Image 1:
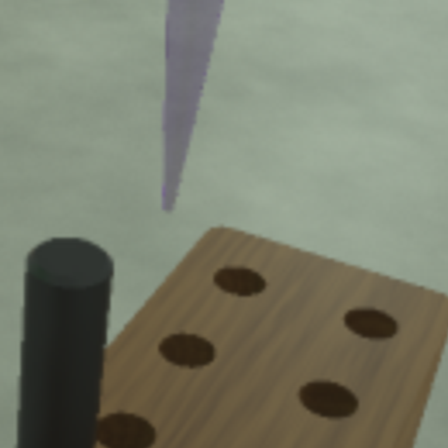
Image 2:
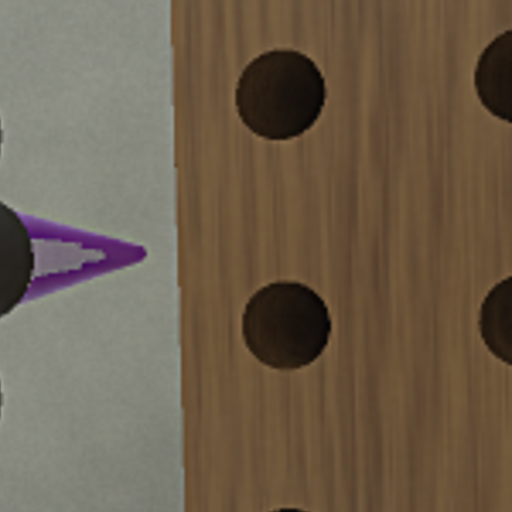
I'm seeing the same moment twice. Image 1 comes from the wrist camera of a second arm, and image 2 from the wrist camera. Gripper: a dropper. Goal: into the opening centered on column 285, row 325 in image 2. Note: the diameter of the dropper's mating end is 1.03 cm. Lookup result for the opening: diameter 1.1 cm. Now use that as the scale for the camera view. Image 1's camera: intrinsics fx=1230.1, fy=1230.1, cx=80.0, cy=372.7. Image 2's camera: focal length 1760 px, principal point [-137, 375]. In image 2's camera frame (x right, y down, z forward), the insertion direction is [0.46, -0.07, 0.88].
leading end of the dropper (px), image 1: [167, 208]
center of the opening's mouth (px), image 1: [187, 350]
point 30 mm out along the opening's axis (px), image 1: [208, 212]
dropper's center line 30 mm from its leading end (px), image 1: [187, 56]
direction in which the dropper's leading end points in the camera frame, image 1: [-0.07, 0.79, 0.61]
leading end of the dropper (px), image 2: [137, 253]
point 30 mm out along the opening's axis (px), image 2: [215, 339]
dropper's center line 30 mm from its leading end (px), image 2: [38, 257]
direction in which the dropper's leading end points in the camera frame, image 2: [0.46, -0.07, 0.88]
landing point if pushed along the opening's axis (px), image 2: [196, 251]
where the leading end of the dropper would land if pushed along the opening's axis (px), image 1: [154, 308]
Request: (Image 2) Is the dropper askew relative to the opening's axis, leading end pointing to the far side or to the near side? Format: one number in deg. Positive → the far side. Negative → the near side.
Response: 0
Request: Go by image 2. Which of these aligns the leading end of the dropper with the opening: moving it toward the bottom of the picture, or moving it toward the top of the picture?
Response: down
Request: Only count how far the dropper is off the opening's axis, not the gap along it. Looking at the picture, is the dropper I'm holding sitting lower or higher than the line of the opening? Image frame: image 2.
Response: higher
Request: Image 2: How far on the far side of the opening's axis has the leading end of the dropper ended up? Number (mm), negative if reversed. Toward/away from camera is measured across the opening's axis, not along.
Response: 10.2
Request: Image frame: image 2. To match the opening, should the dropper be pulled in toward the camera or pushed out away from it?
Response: Pulled in
